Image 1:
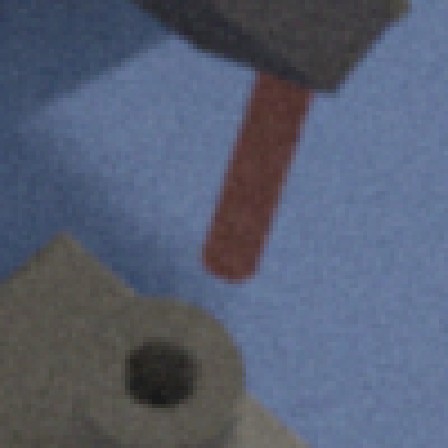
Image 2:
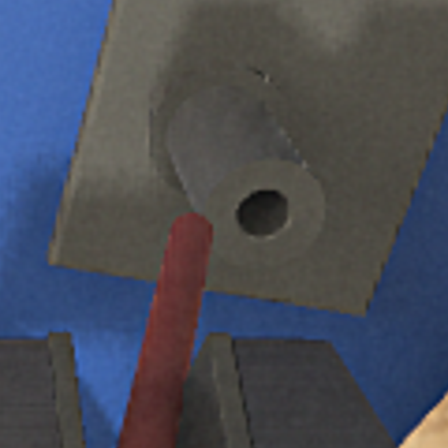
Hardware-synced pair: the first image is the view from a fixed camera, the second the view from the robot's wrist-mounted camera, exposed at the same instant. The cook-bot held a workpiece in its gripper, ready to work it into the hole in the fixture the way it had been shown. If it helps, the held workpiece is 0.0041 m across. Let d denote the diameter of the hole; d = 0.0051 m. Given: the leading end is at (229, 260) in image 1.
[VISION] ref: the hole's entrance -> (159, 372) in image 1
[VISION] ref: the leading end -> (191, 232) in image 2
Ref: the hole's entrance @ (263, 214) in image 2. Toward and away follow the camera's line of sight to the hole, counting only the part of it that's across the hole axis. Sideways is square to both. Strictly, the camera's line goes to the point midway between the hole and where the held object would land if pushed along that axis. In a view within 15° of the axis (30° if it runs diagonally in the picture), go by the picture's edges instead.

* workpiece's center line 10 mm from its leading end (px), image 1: (259, 165)
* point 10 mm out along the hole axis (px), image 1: (169, 304)
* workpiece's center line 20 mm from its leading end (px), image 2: (171, 327)
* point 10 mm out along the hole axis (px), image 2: (287, 257)
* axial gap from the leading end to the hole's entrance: 4.7 mm
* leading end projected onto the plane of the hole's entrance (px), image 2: (183, 213)
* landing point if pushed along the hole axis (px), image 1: (224, 292)
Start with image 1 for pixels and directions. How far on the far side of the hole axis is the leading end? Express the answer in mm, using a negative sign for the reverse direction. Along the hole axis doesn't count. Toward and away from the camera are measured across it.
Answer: +7.0
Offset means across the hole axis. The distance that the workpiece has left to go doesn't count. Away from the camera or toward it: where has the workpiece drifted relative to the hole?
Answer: Away from it
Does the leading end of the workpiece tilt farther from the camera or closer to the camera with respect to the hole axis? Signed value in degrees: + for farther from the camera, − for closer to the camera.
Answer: -13
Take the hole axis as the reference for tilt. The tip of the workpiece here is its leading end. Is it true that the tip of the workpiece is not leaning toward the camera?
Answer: No
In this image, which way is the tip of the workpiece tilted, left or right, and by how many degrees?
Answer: Left, 5 degrees
